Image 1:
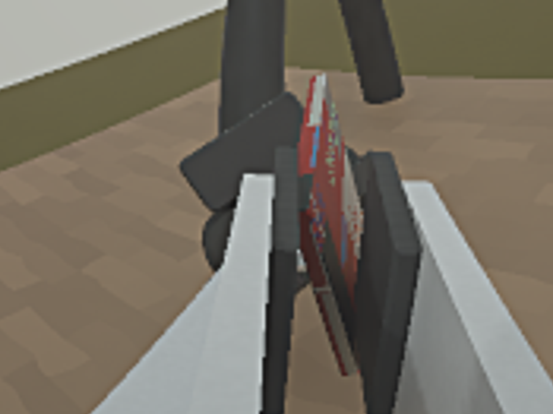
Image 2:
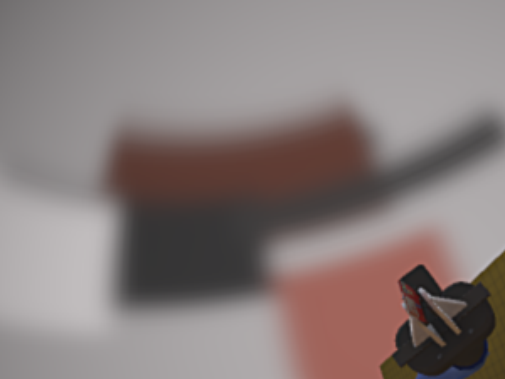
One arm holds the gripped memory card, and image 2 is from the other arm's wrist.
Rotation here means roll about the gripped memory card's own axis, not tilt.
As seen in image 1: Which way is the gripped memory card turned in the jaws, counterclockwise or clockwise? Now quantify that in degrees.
17.7 degrees counterclockwise
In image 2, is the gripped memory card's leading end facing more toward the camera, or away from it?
Toward
